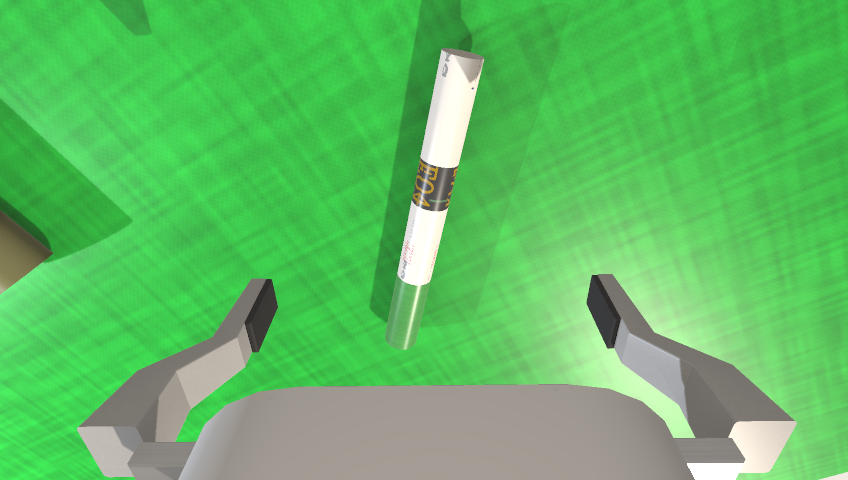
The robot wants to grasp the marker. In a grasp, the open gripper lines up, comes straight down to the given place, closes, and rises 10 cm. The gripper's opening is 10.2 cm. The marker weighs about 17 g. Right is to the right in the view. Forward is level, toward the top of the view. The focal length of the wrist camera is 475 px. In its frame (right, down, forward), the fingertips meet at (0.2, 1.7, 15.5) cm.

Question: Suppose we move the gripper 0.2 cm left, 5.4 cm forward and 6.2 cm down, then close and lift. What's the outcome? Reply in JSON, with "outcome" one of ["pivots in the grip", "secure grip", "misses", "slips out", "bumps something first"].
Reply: {"outcome": "secure grip"}

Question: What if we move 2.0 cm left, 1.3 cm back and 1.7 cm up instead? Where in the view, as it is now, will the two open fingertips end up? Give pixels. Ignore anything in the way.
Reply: (201, 360) and (531, 357)

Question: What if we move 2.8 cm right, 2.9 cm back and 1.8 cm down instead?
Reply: (371, 324) and (635, 321)

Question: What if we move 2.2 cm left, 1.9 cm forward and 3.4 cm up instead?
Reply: (134, 312) and (551, 307)

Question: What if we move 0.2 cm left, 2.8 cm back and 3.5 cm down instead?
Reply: (303, 296) and (547, 293)
